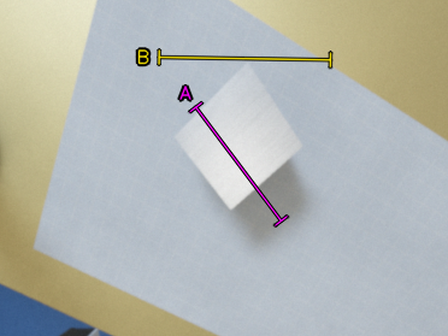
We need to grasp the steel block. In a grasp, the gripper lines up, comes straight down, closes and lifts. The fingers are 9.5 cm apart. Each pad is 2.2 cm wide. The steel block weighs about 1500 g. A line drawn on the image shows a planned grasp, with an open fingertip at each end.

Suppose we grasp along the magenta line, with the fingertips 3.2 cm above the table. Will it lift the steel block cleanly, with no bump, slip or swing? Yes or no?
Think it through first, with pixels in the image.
Open fingertips: (195, 107) and (281, 220)
Way in: clear.
The fingers overlap it by 2.5 cm from their tips.
Width at the pads: 5.5 cm
Once gripped, the pads press on it head-on.
Weight: about 1500 g
Center of mass: (238, 146), 0.7 cm horizontally from the middle of where it's gripped
The pads can hold that.
Answer: Yes
